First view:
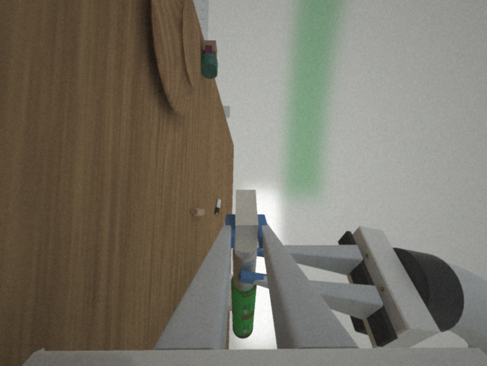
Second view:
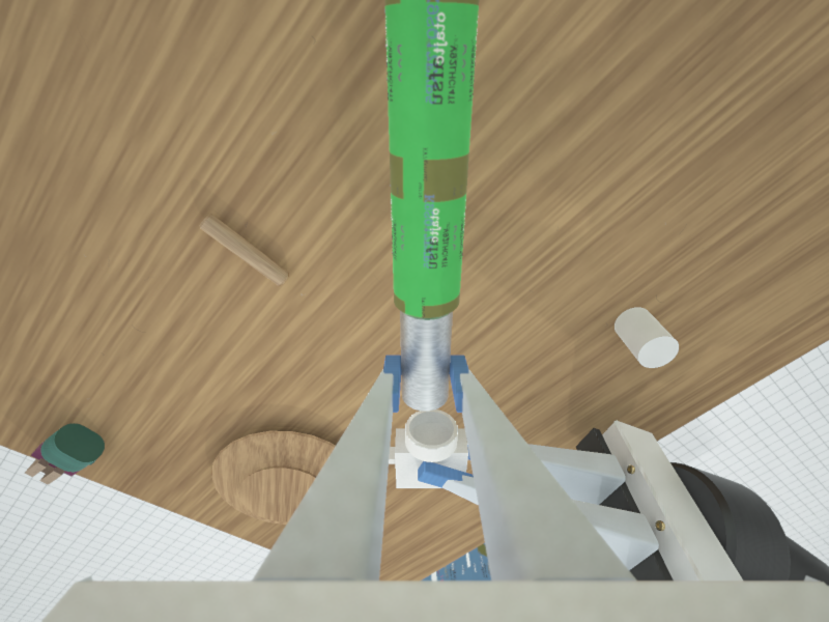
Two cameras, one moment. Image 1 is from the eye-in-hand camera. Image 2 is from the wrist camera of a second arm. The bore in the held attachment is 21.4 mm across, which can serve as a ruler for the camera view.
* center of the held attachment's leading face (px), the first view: [245, 238]
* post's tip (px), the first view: [244, 250]
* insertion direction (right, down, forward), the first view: [-0.01, 0.77, 0.63]
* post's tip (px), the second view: [424, 397]
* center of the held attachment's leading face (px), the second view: [431, 427]
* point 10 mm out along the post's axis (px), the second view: [424, 413]
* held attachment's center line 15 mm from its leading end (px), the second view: [430, 448]
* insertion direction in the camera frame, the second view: [0.00, -0.85, -0.53]
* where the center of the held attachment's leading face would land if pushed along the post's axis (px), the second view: [432, 397]
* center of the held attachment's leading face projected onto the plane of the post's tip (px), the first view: [244, 253]
